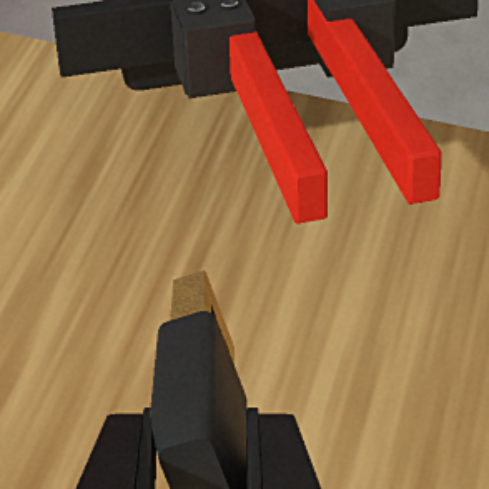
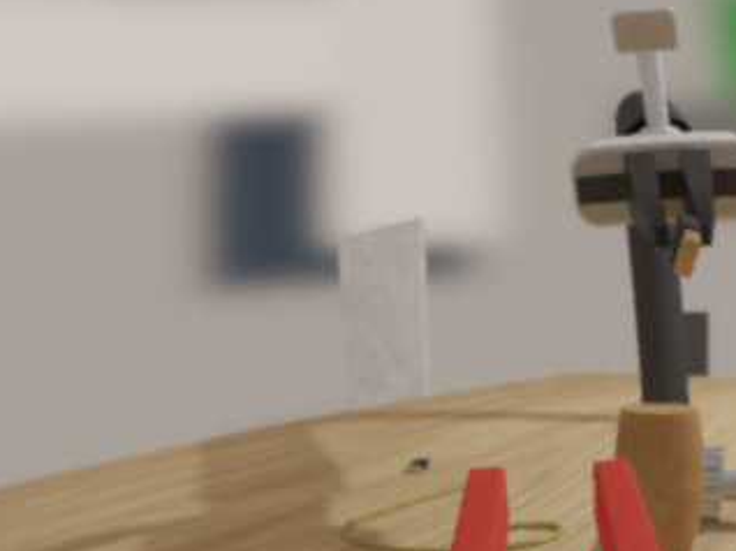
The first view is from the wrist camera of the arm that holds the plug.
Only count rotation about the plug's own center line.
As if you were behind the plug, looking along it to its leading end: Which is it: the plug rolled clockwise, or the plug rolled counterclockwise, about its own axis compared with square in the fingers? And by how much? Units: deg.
counterclockwise, 18.9°
